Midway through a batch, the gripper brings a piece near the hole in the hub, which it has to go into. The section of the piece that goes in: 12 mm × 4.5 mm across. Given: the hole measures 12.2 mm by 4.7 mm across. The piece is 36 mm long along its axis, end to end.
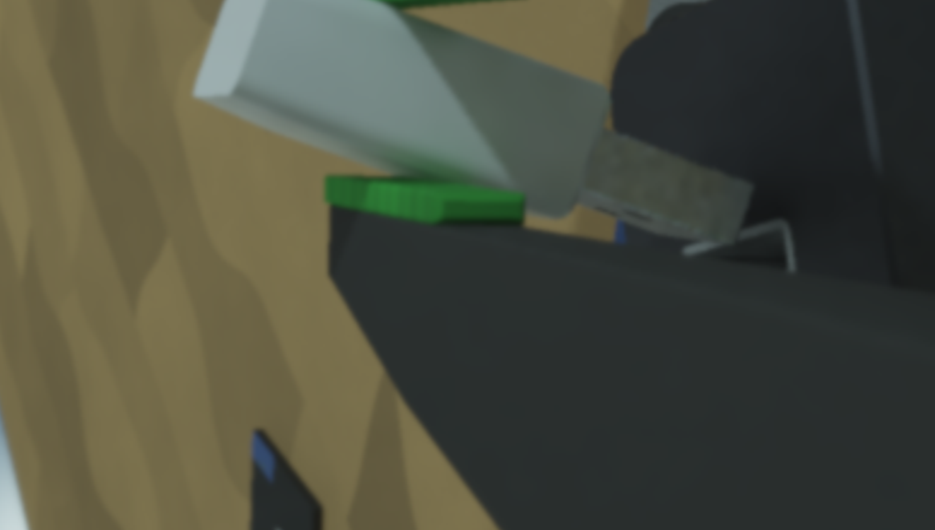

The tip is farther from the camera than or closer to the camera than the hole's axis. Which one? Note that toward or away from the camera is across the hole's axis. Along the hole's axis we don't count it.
farther
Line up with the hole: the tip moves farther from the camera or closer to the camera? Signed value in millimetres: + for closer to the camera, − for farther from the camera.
1
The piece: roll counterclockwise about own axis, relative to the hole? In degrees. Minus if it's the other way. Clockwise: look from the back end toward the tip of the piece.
-15
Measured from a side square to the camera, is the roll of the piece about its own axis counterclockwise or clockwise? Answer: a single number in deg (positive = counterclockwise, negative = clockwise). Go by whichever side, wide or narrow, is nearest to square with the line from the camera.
6
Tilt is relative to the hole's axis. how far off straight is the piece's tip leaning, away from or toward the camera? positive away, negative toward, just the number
-5°
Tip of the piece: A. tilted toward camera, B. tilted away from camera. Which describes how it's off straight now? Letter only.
A
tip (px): (706, 210)
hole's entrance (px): (737, 275)
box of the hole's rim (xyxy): [685, 226, 794, 321]
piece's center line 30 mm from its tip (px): (308, 64)
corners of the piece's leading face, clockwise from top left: (679, 177), (758, 183), (736, 247), (660, 235)
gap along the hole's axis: 1 mm
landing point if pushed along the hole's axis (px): (725, 210)
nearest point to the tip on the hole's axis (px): (718, 275)
